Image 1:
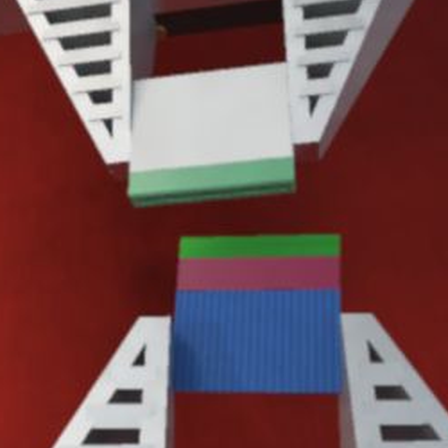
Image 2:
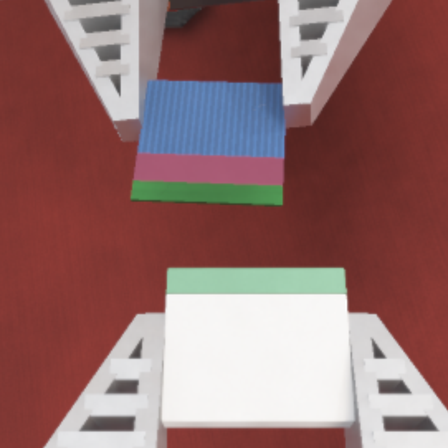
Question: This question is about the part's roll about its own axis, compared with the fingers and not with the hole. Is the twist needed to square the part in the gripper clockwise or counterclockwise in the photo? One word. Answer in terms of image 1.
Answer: clockwise

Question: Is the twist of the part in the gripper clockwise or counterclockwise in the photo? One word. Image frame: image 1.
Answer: counterclockwise

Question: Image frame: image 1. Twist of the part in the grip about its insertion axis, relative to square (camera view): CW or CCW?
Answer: CCW

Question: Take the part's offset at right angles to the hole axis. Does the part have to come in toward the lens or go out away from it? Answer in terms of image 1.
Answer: out

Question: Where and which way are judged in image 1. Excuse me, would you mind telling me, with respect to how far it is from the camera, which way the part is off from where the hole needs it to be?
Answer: Too near the camera

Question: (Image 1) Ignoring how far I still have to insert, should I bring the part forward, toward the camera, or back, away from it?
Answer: I should bring it back.

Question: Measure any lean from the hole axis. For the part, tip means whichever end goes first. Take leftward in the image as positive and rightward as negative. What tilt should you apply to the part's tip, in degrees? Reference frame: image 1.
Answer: 3°

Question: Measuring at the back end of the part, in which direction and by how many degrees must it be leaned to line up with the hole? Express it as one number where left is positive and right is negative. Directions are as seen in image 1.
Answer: -3°

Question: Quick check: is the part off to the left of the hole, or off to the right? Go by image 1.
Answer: It's off to the right.

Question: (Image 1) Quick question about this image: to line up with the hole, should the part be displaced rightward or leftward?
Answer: It should be displaced leftward.
